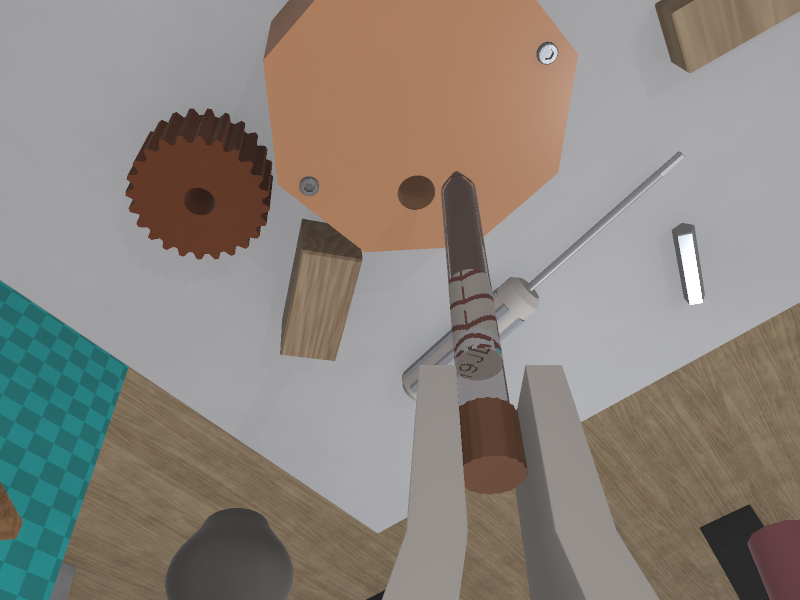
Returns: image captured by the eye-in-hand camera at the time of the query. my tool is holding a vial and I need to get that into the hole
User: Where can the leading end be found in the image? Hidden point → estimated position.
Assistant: (456, 174)
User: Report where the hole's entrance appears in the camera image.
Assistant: (416, 192)
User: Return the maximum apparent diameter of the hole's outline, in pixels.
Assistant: 38
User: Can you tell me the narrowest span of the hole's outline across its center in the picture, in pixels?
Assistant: 34
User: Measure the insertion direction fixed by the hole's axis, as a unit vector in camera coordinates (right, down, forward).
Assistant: [-0.13, -0.59, 0.80]
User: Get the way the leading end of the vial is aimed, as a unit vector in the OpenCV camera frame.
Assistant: [-0.01, -0.67, 0.74]
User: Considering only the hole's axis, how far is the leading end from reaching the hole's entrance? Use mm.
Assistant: 16.7 mm
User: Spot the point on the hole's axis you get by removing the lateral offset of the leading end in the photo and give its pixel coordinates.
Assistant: (424, 220)
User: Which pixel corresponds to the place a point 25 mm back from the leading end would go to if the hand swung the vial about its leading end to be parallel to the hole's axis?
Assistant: (476, 221)
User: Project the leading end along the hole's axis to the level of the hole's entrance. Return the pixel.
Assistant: (445, 149)
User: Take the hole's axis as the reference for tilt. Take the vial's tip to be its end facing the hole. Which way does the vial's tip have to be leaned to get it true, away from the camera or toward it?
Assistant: Away
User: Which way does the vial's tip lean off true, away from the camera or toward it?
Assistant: Toward
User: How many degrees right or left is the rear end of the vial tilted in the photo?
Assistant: 8° left.
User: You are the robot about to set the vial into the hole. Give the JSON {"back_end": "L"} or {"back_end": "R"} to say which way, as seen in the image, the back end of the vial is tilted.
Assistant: {"back_end": "L"}
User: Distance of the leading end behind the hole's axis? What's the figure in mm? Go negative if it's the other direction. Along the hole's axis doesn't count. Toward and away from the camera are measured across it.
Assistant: -9.6
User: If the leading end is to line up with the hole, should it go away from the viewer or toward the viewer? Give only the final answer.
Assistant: Away
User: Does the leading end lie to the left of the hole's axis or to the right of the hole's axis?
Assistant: Right
